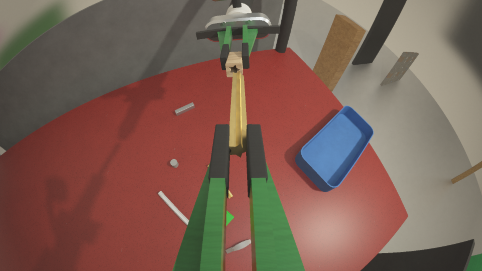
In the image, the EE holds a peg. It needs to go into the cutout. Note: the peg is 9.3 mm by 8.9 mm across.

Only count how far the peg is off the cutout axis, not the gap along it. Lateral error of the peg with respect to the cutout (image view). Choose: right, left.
Right

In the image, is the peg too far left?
No

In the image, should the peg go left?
Yes

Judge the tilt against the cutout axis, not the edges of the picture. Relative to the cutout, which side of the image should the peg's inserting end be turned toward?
Right

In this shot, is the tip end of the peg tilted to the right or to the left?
It's tilted to the left.
